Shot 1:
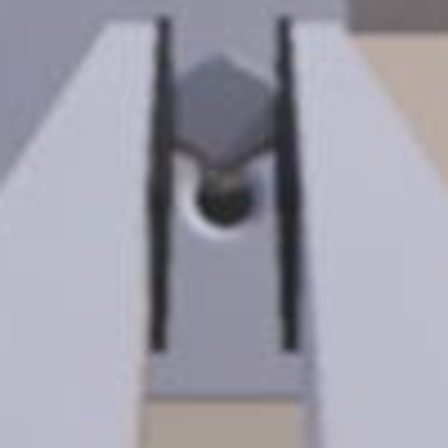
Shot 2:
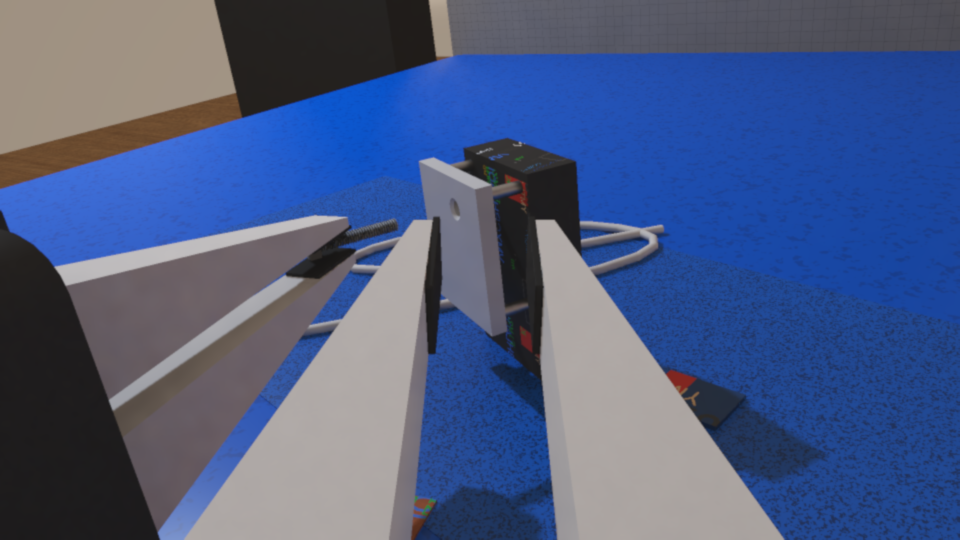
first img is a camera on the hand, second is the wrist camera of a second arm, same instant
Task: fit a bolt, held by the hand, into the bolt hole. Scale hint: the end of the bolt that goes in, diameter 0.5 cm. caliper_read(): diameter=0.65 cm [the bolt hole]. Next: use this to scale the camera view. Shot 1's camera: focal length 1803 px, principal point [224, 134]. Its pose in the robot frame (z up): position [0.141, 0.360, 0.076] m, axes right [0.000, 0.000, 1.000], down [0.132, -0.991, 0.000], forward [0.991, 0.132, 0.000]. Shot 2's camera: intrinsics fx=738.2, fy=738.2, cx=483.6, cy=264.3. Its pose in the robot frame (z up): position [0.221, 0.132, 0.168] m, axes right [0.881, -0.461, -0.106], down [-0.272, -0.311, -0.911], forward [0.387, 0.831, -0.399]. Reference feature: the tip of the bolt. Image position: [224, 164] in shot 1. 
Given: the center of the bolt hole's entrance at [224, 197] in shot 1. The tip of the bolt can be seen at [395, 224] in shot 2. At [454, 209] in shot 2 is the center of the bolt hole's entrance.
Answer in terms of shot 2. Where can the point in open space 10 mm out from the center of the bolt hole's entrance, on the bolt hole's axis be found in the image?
[431, 215]
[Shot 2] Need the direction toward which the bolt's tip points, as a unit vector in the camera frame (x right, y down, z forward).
[0.88, -0.27, 0.39]
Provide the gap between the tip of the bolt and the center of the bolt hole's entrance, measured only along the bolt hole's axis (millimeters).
24.0 mm
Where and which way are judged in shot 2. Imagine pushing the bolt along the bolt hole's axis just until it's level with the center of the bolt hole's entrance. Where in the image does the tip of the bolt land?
[454, 208]
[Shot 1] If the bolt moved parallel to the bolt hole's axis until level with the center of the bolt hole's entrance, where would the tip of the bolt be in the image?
[223, 190]
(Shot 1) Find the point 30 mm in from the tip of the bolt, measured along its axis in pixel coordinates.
[224, 118]
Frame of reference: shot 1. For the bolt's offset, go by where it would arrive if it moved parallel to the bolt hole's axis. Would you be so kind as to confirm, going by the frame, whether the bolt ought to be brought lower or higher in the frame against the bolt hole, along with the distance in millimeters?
Lower, 0.7 mm
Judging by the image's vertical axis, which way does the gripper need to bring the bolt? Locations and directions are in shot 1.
Down
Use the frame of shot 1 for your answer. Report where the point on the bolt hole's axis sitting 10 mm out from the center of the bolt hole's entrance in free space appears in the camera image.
[224, 187]
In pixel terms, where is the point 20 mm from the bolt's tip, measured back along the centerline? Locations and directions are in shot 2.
[344, 238]
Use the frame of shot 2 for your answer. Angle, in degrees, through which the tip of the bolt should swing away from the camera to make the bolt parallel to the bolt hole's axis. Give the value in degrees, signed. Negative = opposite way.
0
